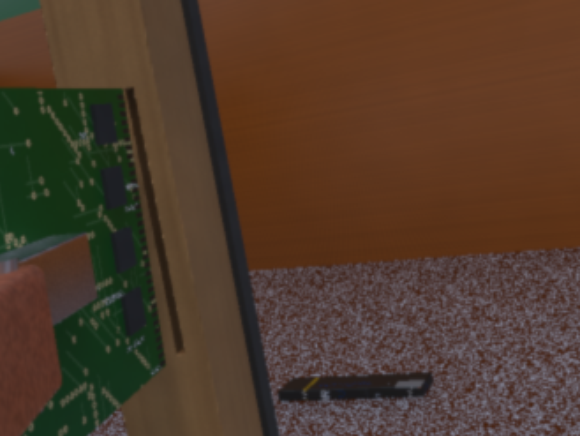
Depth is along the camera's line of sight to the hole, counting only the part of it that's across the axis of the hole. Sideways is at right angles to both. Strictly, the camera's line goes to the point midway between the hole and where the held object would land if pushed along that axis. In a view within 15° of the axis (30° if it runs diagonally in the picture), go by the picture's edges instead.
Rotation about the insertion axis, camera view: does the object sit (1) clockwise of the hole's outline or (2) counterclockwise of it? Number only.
1

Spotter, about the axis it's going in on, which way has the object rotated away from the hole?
Clockwise
